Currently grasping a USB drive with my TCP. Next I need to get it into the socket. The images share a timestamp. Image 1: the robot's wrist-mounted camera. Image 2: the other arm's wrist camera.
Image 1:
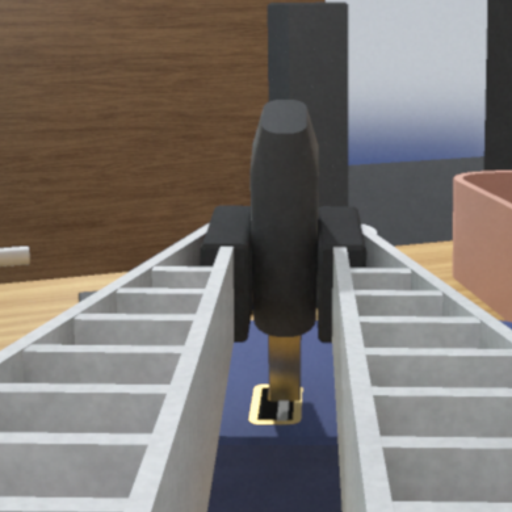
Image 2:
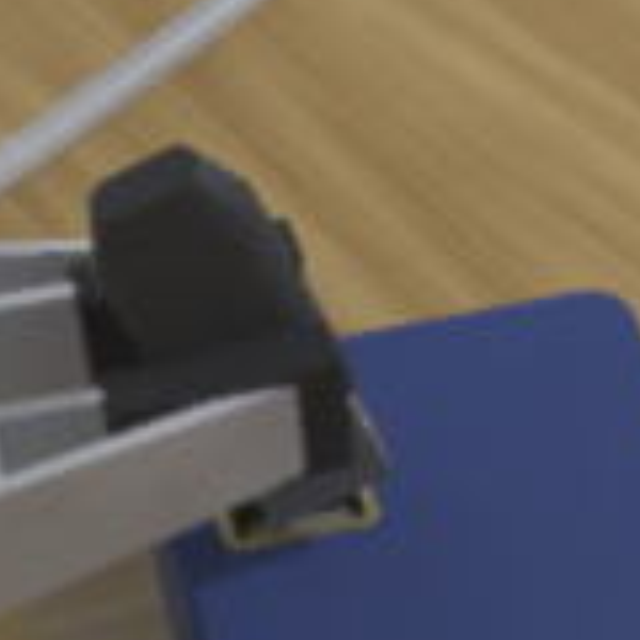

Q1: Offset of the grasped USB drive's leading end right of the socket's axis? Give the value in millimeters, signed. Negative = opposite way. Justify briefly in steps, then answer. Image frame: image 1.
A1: Tip at (285, 373), socket at (276, 403)
Gap along the axis ≈ 3.4 mm
Pushed straight in, it lands at (285, 395)
Its miss has a component of 9.1 px right
Scale that way ≈ 7.0 px/mm
Offset = 9.1 / 7.0 = 1.3 mm
Answer: 1.3
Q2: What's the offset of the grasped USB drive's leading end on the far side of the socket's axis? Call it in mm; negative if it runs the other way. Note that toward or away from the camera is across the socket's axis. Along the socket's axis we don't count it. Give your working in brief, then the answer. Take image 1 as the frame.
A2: Image 1: tip at (285, 373), socket at (276, 403)
Image 2: tip at (328, 487), socket at (296, 510)
Let g be the gap along the axis, d the offset away from image 1's camera, and s the offset to the right in image 1
s ≈ 1.3 mm
In image 1 it looks 4.2 mm out along the axis: 0.93 g + 0.37 d = 4.2
In image 2 it looks 3.1 mm across the axis (right is positive): 0.97 d + 0.22 s = 3.1
Solving: g = 3.4 mm, d = 2.9 mm
Answer: 2.9
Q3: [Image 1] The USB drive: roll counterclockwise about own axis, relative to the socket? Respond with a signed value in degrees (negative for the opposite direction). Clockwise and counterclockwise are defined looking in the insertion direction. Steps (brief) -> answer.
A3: Across its tip, its midline runs from (269, 373) to (301, 373)
Matched to the socket, that would run from (269, 373) to (301, 374)
So it's rolled about 1° counterclockwise
Answer: 1
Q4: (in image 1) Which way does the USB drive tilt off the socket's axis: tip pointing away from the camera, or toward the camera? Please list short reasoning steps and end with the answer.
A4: If it were straight, the USB drive would be seen about 70° from end-on
It's seen about 50° from end-on
Its top leans 70 - 50 = 20° toward the camera, so its tip points away from the camera
Answer: away
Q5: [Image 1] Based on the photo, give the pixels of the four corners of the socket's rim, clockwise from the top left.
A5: (261, 387), (295, 387), (293, 421), (256, 421)
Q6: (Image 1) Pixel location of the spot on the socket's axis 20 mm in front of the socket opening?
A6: (275, 266)
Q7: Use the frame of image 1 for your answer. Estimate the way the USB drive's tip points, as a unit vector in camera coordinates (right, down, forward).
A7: [0.00, 0.87, 0.49]
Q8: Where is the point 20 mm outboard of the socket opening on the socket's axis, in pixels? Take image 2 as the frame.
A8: (287, 349)
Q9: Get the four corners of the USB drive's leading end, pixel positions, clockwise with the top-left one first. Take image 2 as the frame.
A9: (264, 498), (381, 442), (394, 476), (275, 532)
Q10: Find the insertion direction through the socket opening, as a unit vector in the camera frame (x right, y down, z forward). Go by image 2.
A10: [0.10, 0.79, 0.61]
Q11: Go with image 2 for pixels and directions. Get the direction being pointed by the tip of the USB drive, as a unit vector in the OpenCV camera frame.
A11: [0.42, 0.67, 0.61]
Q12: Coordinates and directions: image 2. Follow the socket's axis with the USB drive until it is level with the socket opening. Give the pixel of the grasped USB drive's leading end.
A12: (329, 513)
